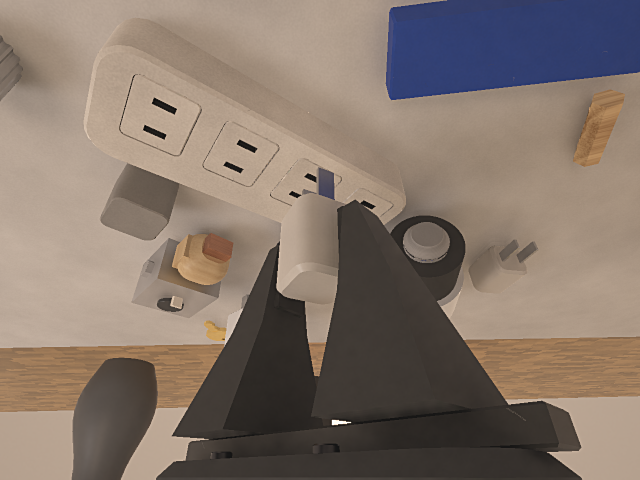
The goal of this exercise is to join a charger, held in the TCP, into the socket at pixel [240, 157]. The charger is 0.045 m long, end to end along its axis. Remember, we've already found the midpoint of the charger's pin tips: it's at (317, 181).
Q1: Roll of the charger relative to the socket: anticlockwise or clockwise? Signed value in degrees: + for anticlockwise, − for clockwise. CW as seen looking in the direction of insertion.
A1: +8

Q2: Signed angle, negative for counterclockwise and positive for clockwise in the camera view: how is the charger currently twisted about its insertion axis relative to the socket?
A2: -8°

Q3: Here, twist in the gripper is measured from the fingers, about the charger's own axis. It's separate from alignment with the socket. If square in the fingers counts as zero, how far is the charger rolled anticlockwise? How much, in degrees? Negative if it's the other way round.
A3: +19

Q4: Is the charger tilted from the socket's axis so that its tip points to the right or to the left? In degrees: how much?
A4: right, 1°

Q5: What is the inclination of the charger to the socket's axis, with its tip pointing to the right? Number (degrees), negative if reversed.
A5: +1

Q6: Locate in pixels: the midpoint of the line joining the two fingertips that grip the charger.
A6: (320, 231)

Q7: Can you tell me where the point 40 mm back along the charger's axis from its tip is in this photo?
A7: (316, 275)

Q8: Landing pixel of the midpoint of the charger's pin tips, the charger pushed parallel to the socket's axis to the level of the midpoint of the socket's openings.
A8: (316, 158)
